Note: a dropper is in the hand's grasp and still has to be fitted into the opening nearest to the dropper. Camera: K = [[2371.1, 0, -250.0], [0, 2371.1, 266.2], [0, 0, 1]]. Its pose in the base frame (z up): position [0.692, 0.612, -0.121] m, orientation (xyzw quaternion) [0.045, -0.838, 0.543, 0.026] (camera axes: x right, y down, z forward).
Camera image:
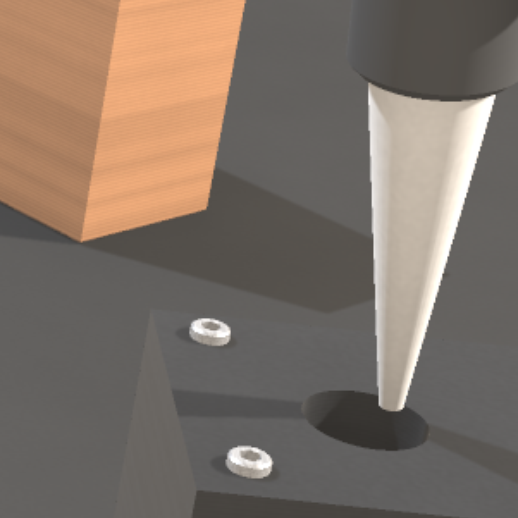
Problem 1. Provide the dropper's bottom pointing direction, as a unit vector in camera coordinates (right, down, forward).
[0.02, 0.89, 0.46]

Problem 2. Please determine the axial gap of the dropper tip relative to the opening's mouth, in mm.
1.2

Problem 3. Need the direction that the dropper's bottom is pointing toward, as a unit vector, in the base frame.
[-0.10, -0.06, -0.99]

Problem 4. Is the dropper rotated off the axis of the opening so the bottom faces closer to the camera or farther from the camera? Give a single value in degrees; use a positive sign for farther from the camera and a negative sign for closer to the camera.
5

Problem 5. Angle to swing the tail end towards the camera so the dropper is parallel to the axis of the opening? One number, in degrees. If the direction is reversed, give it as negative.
-5

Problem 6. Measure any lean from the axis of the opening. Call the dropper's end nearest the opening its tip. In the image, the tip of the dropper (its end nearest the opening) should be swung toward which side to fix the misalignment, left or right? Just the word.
left

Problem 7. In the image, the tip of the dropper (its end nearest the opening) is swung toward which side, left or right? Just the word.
right

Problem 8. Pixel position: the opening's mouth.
[365, 419]

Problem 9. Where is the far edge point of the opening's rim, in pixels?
[371, 394]

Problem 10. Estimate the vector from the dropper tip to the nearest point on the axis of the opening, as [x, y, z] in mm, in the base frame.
[2.5, 1.4, 0.0]

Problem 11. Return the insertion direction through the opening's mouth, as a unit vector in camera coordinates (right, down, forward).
[-0.09, 0.91, 0.41]

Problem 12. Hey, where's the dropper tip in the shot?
[391, 405]

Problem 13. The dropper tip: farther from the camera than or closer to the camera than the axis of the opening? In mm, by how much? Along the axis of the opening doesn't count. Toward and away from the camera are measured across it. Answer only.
2.1 mm farther

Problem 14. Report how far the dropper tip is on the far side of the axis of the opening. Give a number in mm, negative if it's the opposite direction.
2.1

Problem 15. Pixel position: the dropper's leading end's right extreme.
[403, 406]

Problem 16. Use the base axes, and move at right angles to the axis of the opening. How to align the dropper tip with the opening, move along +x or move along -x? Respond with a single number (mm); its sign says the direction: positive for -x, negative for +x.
-2.5

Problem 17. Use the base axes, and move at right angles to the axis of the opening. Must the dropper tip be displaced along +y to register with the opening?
yes

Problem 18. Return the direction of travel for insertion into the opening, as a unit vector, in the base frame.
[0.00, 0.00, -1.00]

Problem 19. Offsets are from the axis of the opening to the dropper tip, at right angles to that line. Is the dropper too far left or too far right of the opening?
right

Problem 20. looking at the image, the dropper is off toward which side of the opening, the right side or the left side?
the right side
